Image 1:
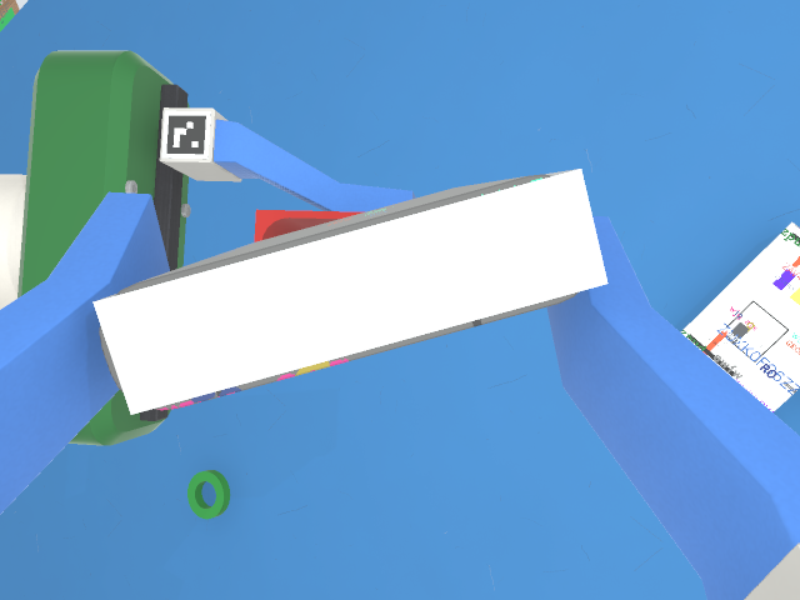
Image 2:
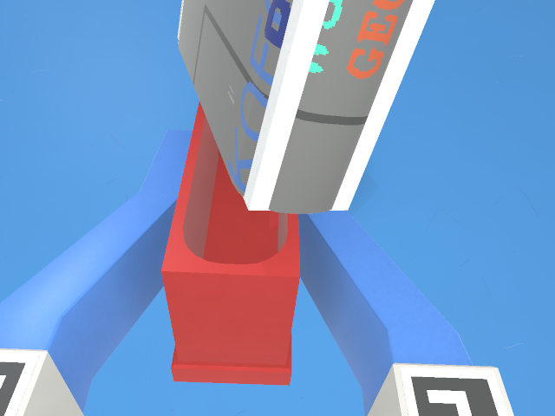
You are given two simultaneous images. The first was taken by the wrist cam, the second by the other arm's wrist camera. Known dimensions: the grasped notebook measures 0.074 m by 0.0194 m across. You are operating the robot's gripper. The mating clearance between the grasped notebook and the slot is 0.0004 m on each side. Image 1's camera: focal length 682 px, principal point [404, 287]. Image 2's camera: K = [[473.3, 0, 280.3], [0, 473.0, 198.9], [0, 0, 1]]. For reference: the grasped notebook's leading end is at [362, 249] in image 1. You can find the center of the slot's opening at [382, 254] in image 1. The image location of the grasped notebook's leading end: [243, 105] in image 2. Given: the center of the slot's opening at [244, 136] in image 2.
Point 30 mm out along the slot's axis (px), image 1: [364, 241]
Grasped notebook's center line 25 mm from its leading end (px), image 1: [360, 256]
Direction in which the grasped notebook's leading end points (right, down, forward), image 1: [-0.04, -0.13, 0.99]
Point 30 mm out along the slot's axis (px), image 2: [246, 13]
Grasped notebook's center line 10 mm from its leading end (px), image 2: [253, 60]
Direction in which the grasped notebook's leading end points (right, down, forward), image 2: [-0.24, 0.79, 0.56]
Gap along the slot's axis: 0.0116 m
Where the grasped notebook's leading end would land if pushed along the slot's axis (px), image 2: [243, 147]
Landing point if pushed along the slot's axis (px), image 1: [369, 253]

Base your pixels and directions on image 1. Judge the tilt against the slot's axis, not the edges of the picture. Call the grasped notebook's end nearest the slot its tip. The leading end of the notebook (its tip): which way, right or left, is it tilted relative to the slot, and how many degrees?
Left, 9.4°

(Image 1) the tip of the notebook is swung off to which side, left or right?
left

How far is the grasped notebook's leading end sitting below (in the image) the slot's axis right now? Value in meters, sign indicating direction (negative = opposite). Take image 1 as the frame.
-0.0002

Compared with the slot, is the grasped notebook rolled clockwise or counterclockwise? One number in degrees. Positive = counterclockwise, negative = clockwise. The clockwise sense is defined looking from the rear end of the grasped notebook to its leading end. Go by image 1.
17.3

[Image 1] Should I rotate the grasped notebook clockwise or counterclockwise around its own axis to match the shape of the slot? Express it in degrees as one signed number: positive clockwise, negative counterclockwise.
17.3

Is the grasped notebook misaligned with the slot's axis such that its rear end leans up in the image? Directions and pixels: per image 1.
No

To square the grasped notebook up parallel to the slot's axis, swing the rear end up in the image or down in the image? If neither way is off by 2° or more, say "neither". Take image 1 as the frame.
Up

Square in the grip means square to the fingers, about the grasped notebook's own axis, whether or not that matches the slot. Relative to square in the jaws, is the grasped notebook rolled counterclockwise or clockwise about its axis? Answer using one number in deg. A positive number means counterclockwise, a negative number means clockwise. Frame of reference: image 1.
18.0

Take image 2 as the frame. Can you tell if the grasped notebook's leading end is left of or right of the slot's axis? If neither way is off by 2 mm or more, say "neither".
neither

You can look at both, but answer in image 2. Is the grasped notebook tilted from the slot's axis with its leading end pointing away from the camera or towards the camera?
Towards

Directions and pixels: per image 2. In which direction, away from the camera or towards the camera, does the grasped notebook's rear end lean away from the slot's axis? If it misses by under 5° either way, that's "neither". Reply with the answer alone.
Away
